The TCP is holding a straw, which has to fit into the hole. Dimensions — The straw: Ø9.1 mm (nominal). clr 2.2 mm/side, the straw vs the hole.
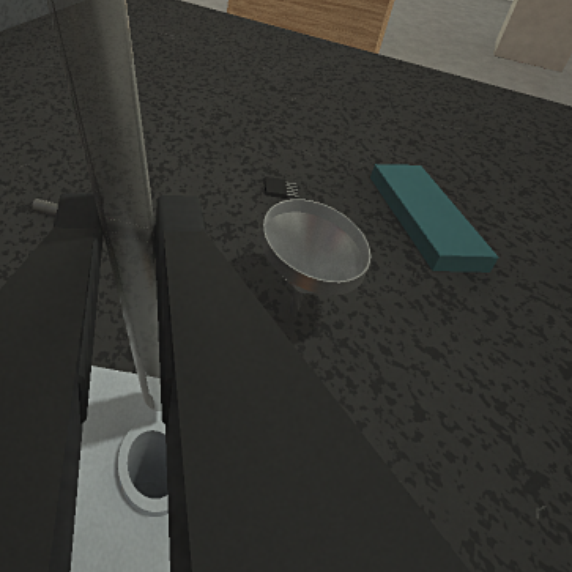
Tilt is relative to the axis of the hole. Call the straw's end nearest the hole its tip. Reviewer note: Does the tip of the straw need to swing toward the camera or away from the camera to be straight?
The tip needs to swing 9° toward the camera.

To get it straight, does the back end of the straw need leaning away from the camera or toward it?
Away from the camera

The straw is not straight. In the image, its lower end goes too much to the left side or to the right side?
right

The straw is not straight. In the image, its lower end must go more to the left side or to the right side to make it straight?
left

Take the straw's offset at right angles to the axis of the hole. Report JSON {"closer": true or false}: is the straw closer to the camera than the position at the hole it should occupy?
{"closer": false}

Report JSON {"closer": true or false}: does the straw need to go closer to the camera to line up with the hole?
{"closer": true}
